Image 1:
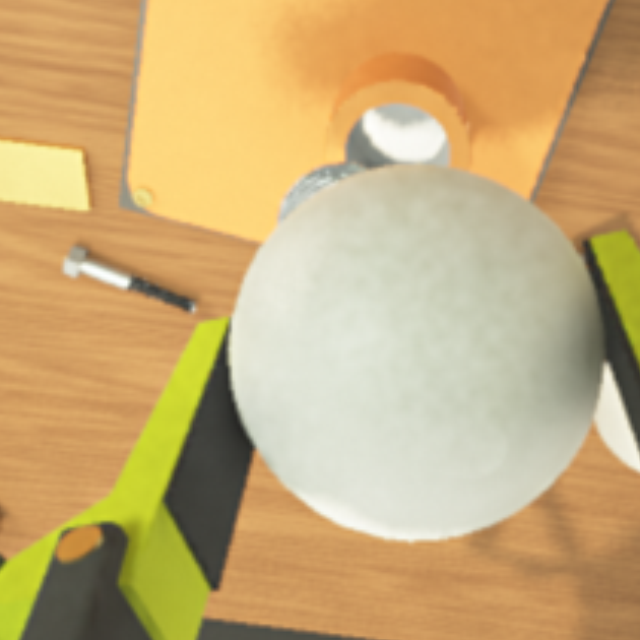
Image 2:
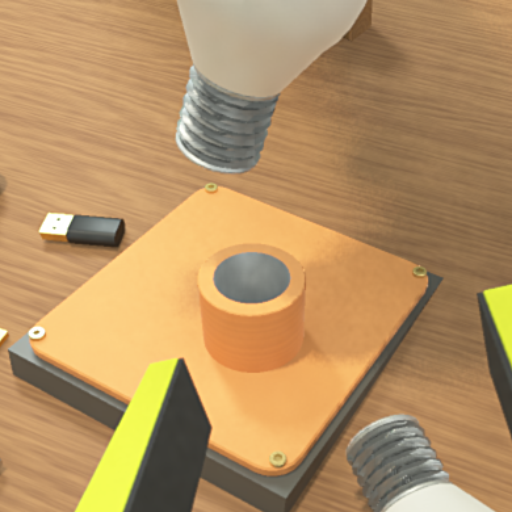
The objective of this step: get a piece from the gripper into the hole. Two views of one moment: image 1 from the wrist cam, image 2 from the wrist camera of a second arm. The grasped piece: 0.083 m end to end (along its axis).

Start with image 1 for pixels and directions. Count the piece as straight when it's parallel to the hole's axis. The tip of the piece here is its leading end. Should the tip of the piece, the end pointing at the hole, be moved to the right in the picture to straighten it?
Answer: Yes
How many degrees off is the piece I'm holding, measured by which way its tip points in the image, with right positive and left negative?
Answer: -15.0°
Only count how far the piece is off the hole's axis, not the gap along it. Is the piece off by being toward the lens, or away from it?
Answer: Toward the lens, 1.1 mm.
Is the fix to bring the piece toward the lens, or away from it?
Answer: Away from the lens, 1.1 mm.
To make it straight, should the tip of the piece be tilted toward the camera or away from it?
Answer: The tip should be tilted 7.5° toward the camera.
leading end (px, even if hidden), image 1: [338, 222]
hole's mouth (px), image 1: [396, 156]
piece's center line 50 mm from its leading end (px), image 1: [403, 329]
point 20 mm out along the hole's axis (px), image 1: [394, 187]
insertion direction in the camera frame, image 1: [0.02, -0.53, 0.85]
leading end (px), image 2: [216, 149]
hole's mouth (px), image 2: [251, 277]
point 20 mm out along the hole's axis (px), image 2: [250, 230]
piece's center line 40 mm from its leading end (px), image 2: [252, 19]
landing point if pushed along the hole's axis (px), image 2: [224, 266]
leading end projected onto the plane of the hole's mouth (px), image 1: [353, 146]
